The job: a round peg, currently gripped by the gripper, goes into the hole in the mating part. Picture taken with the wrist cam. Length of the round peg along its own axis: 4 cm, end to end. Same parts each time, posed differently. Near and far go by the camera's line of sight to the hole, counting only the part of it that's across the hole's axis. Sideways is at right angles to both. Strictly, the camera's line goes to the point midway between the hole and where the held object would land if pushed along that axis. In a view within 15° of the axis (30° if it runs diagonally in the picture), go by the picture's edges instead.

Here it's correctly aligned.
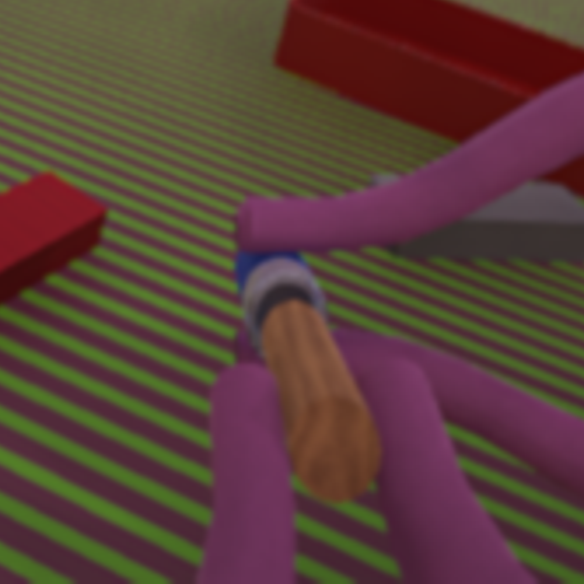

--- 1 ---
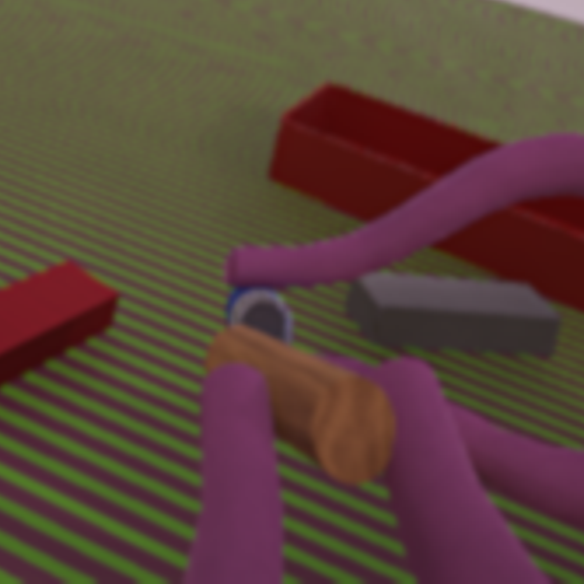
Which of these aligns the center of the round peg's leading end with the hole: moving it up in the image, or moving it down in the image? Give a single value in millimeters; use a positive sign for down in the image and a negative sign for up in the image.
3.1
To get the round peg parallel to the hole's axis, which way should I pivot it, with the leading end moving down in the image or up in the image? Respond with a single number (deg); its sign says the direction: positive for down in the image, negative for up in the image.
1
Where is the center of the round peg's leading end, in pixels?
(237, 364)
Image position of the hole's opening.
(263, 330)
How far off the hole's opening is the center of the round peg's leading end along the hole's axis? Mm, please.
Hard to tell from nearly end-on: about 54 to 78 mm. A side view would settle it.

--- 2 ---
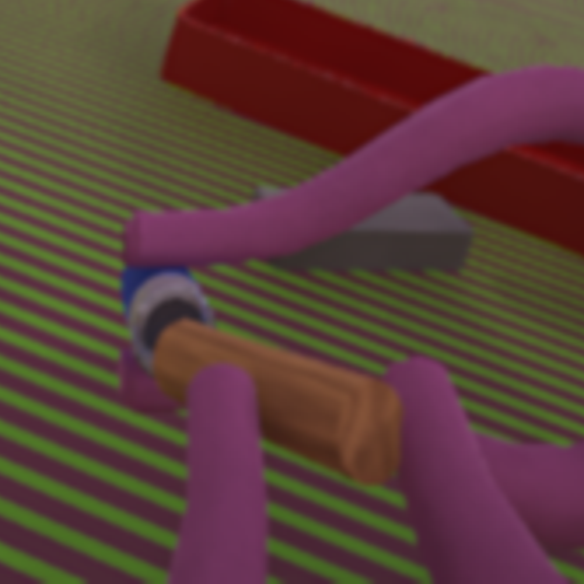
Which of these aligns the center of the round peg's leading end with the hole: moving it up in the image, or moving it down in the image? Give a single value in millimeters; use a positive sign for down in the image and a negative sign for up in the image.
0.0
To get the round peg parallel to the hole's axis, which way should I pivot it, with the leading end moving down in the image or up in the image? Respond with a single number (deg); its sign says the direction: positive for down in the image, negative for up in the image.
-3
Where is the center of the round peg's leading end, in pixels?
(182, 359)
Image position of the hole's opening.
(174, 335)
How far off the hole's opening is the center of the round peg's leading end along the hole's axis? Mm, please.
Hard to tell from nearly end-on: about 2 to 19 mm. A side view would settle it.

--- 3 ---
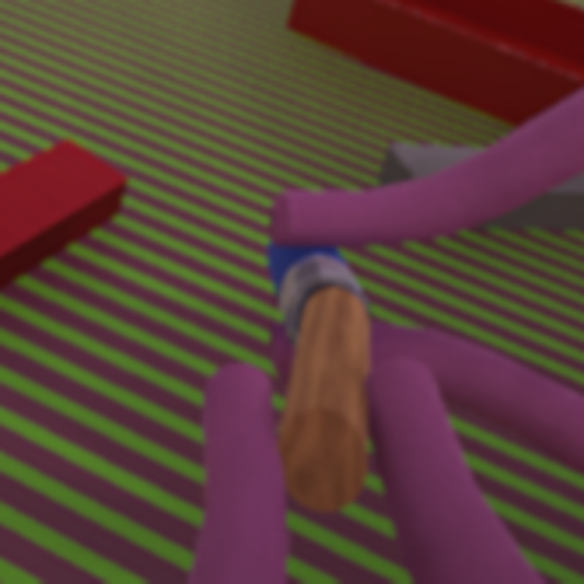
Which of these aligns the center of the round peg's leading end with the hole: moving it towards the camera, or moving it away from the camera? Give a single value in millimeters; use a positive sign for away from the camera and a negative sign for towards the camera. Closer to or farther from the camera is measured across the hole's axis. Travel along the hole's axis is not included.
1.6
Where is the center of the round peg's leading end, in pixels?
(335, 323)
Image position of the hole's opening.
(328, 320)
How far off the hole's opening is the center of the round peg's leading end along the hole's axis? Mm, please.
7.6 mm

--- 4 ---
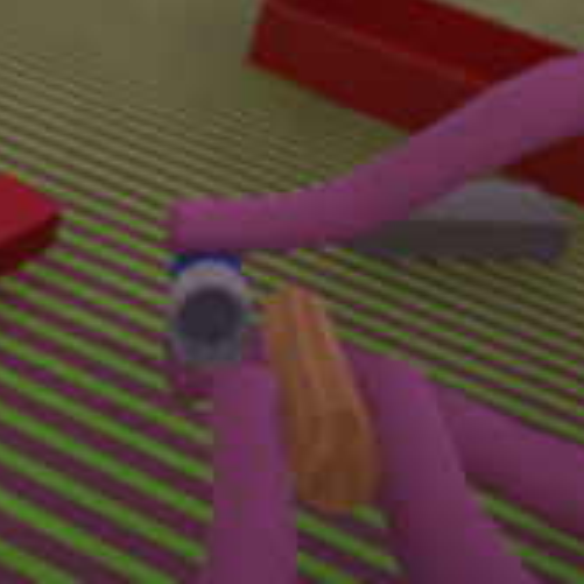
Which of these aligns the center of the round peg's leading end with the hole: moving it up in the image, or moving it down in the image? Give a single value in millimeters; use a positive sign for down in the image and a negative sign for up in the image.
1.2
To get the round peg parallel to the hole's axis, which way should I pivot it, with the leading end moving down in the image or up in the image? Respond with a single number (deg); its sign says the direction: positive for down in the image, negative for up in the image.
4
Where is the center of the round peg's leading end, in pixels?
(293, 322)
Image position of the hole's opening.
(210, 324)
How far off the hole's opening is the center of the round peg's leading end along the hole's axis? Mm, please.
Hard to tell from nearly end-on: about 0 to 10 mm. A side view would settle it.

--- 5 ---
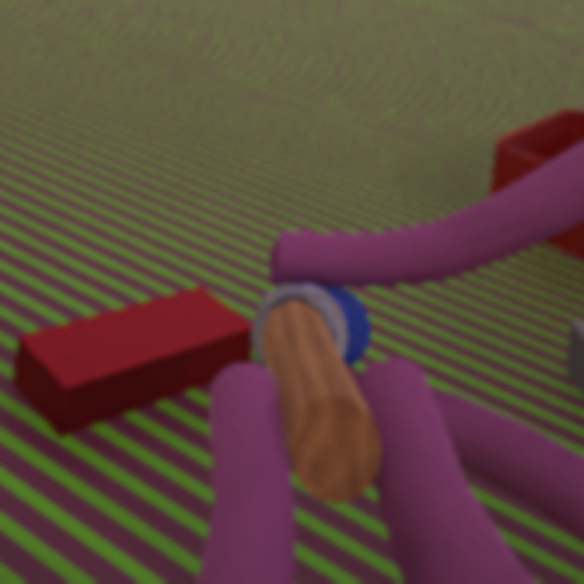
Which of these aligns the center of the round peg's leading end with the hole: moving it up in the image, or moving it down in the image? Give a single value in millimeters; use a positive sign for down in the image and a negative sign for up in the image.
-0.3
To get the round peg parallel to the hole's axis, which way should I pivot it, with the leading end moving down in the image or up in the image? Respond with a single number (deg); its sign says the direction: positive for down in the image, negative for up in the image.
12
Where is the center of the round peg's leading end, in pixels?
(294, 338)
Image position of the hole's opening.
(293, 334)
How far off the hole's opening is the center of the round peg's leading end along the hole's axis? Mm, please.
Hard to tell from nearly end-on: about 0 to 13 mm. A side view would settle it.

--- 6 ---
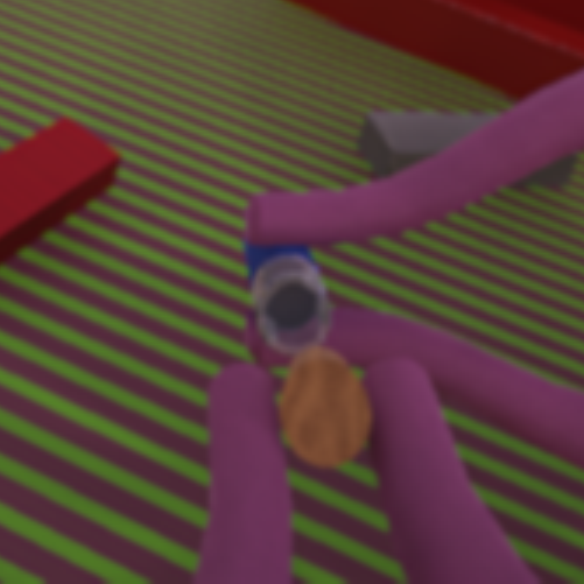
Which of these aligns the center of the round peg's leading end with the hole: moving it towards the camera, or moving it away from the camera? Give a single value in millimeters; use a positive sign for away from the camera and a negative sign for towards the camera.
1.4
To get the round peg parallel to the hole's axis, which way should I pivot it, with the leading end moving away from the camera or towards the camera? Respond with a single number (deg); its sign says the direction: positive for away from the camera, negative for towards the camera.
-21
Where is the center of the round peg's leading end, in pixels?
(319, 386)
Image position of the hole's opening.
(293, 315)
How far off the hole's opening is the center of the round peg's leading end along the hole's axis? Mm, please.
29.2 mm

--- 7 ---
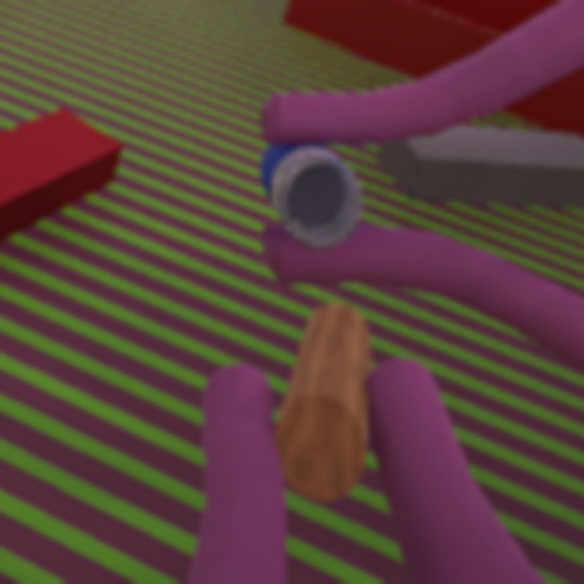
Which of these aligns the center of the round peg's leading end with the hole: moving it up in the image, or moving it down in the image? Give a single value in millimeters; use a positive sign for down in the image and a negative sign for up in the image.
-17.9
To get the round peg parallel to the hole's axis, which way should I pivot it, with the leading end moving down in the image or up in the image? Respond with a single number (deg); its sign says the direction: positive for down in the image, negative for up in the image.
0
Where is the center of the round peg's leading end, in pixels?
(337, 339)
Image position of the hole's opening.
(320, 200)
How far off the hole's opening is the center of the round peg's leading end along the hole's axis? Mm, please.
Hard to tell from nearly end-on: about 0 to 8 mm. A side view would settle it.
